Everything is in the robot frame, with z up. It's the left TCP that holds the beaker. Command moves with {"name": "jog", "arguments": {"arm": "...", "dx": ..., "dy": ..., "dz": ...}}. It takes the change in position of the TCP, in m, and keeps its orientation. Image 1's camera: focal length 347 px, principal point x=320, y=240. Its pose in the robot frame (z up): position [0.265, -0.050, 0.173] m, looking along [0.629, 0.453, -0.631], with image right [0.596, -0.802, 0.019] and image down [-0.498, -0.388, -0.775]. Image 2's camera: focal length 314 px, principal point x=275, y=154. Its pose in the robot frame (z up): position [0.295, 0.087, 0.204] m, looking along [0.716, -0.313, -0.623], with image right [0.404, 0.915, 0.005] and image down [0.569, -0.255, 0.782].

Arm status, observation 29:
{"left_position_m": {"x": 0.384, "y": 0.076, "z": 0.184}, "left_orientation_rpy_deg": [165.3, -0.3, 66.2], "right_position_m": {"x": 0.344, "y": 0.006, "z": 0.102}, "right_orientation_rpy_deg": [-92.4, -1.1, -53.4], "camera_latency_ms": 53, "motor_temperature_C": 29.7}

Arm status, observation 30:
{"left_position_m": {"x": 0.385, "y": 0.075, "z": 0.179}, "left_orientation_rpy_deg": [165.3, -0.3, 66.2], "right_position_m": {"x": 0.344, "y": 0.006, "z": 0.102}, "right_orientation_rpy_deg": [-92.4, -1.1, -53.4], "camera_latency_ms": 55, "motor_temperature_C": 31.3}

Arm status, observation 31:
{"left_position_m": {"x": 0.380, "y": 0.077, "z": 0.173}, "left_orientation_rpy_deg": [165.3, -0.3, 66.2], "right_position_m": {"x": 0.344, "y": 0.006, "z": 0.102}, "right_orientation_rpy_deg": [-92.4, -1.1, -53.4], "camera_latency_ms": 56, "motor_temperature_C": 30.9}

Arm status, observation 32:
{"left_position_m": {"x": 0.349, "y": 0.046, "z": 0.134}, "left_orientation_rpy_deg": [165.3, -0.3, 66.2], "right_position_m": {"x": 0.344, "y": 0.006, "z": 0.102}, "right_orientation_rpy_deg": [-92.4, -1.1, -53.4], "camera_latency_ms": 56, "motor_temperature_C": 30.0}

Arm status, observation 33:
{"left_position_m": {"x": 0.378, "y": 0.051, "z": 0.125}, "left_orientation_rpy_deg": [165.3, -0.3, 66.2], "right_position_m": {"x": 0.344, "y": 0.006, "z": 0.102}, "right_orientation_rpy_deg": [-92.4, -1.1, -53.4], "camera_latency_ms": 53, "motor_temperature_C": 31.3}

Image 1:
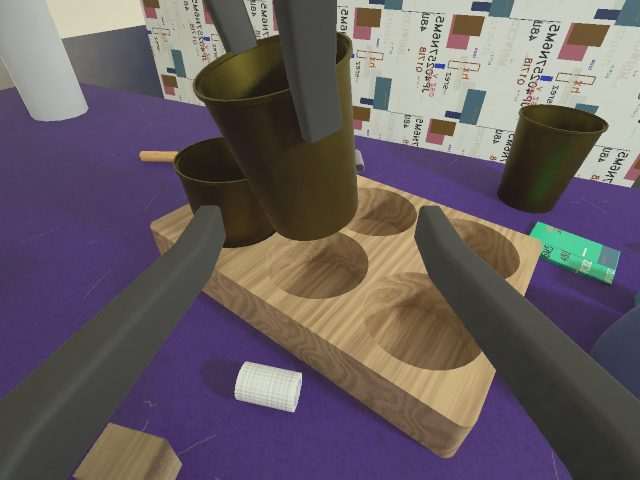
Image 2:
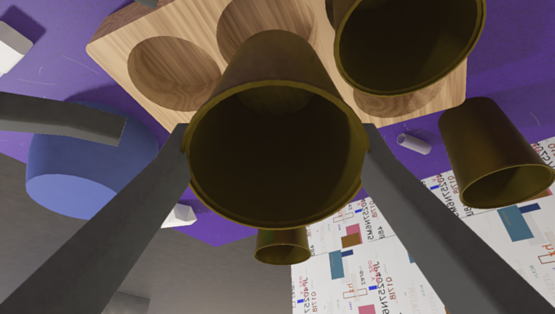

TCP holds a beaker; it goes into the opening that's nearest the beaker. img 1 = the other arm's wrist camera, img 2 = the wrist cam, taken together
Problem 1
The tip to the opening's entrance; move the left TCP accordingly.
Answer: {"name": "jog", "arguments": {"arm": "left", "dx": -0.002, "dy": -0.004, "dz": -0.035}}
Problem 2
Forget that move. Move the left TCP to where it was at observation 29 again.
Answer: {"name": "jog", "arguments": {"arm": "left", "dx": 0.006, "dy": 0.025, "dz": 0.059}}
